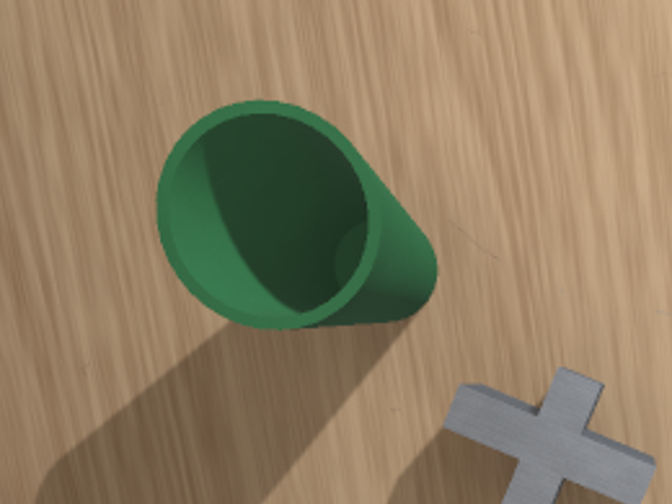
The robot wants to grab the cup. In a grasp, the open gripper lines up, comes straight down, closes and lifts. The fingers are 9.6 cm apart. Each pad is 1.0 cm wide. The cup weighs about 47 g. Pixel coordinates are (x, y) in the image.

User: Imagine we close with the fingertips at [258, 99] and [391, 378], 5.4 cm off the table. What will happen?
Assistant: It's held firmly, and lifts cleanly.
